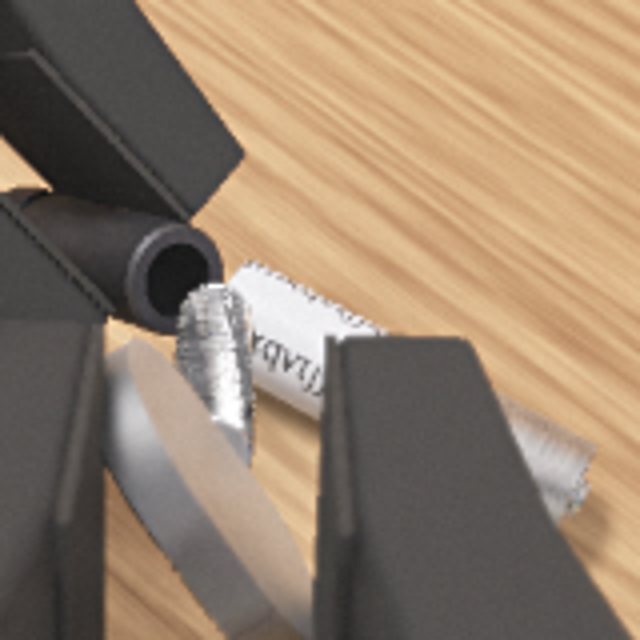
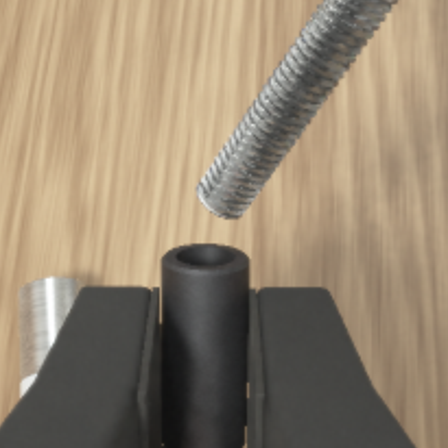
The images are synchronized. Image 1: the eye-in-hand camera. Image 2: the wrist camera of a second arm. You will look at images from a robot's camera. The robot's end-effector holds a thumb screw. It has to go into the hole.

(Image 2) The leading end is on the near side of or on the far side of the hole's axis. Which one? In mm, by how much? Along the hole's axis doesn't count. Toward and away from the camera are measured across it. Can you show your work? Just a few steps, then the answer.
Image 2: leading end at (219, 201), hole at (205, 256)
Image 1: leading end at (216, 317), hole at (178, 280)
Let g be the gap along the axis, d the offset away from image 2's camera, and s the offset to the right in image 2
s ≈ 1.3 mm
In image 2 it looks 5.8 mm out along the axis: 0.94 g + 0.33 d = 5.8
In image 1 it looks 3.7 mm out along the axis: 0.54 g + 0.75 d - 0.38 s = 3.7
Solving: g = 5.6 mm, d = 1.5 mm
So: far side, 1.5 mm
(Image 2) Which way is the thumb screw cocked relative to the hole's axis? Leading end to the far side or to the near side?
far side
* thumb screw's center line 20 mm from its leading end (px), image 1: (210, 406)
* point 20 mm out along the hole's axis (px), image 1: (321, 324)
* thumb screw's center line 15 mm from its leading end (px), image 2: (294, 94)
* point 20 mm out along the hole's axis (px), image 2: (207, 69)
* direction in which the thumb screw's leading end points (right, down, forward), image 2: [-0.47, 0.71, 0.53]
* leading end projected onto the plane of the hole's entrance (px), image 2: (218, 251)
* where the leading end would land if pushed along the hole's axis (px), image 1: (179, 305)
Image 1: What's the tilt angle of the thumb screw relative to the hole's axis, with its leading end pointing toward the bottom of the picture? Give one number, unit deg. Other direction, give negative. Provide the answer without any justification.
-17
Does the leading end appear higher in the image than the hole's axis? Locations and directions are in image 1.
no
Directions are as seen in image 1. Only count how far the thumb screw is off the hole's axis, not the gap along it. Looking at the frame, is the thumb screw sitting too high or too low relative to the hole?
Too low
